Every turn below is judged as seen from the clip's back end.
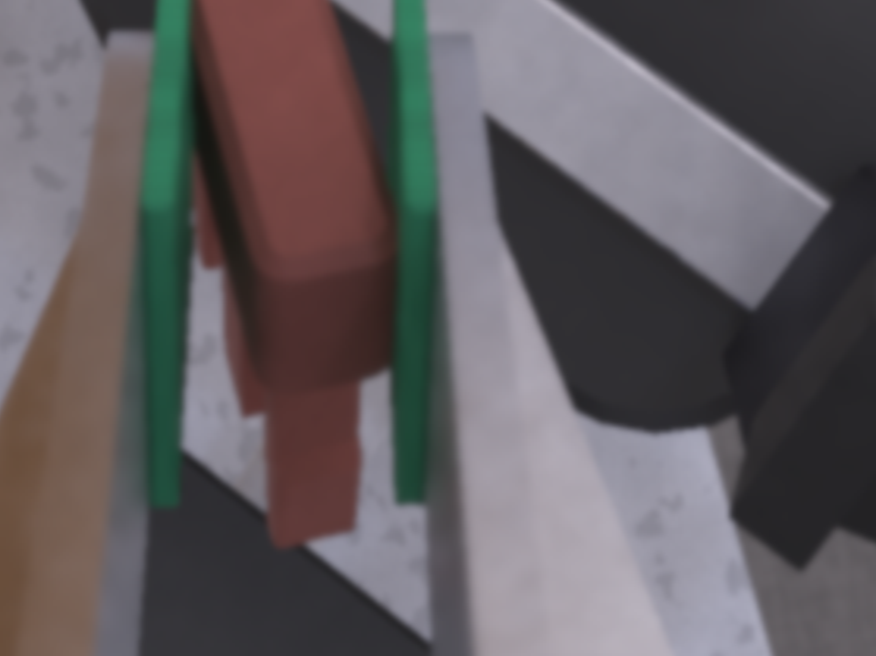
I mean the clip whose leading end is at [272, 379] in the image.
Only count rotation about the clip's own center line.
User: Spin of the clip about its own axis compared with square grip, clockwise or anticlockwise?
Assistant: anticlockwise
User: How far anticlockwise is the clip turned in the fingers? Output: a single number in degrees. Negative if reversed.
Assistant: 14
